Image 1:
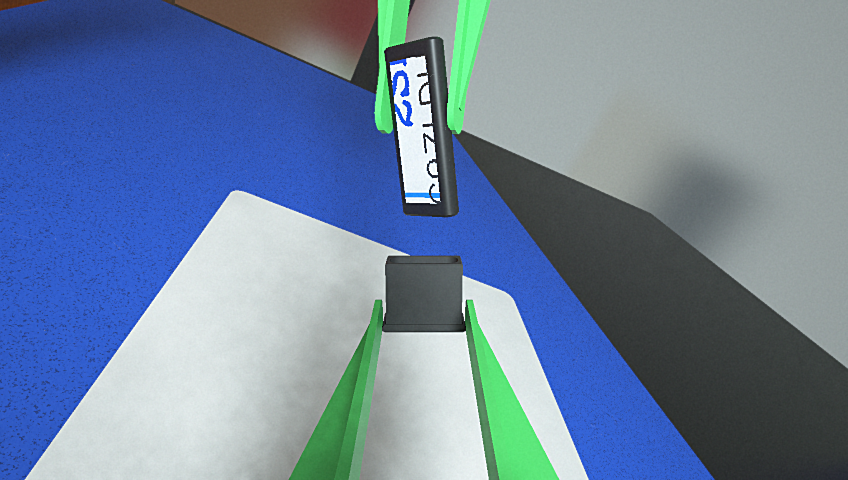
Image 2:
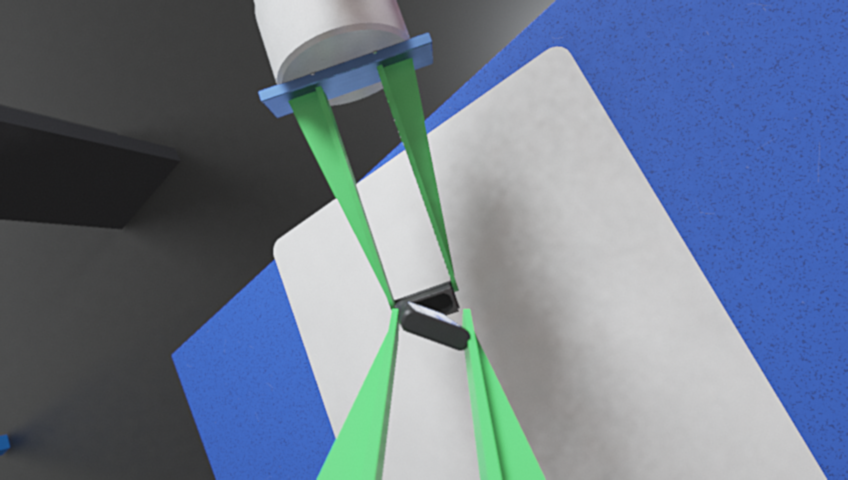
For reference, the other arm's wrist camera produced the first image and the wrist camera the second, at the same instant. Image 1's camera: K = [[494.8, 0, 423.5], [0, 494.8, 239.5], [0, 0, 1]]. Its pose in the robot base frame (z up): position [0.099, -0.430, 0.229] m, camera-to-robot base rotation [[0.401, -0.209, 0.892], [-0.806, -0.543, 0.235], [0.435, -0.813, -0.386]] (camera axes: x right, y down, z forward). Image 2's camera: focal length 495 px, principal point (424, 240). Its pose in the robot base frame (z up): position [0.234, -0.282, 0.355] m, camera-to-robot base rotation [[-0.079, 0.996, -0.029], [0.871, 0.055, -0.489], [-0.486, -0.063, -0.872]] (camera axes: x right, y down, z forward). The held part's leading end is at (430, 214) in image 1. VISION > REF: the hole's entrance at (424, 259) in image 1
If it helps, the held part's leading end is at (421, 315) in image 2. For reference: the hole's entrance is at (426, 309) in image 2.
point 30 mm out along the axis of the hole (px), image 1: (424, 177)
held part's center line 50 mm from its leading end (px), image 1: (415, 68)
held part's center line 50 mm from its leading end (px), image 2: (433, 327)
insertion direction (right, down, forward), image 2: [0.01, 0.03, 1.00]
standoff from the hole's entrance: 17 mm
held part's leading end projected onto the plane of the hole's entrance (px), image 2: (421, 311)
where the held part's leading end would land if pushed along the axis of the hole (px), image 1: (430, 259)
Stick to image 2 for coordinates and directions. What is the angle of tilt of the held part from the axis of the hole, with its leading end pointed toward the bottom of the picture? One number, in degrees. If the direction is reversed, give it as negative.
2
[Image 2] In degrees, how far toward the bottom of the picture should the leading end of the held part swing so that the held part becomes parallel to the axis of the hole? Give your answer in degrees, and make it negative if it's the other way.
-2
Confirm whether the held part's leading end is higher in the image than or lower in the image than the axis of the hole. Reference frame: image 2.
lower
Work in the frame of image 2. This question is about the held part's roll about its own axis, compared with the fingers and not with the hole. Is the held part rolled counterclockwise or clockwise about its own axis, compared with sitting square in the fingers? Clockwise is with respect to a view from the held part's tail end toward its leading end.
clockwise
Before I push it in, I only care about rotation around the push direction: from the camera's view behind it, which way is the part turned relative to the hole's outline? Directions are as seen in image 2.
Clockwise
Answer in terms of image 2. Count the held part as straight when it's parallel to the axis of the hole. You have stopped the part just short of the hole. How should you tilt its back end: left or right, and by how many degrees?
Left, 6°
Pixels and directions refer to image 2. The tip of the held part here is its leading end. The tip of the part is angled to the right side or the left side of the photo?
It is angled to the left side.
